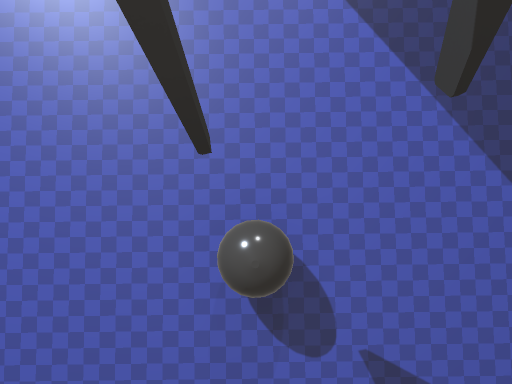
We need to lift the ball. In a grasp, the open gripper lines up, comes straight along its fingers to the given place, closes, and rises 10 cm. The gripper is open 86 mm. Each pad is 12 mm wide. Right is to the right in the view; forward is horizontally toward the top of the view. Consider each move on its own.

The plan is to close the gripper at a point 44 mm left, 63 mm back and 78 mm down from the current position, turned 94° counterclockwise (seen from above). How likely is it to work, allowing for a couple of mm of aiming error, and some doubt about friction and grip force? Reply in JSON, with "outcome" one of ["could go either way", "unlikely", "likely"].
{"outcome": "unlikely"}

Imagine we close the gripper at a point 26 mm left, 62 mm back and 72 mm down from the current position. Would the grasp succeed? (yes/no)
yes

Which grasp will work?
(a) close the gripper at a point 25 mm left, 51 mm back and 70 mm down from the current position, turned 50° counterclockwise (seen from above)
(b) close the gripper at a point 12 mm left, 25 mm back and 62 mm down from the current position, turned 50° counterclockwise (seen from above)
(a)

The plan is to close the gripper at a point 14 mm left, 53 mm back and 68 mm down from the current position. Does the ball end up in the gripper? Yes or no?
Yes

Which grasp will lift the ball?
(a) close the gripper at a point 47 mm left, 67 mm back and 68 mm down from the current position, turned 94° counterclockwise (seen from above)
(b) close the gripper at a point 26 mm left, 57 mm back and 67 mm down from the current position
(b)

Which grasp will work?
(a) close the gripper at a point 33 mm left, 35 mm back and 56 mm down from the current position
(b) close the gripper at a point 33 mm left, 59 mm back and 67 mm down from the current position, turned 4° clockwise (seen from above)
(b)

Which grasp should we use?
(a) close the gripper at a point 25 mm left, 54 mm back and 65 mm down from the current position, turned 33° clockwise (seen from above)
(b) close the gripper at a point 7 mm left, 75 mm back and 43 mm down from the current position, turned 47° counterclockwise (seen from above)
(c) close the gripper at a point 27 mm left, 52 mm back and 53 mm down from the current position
(a)
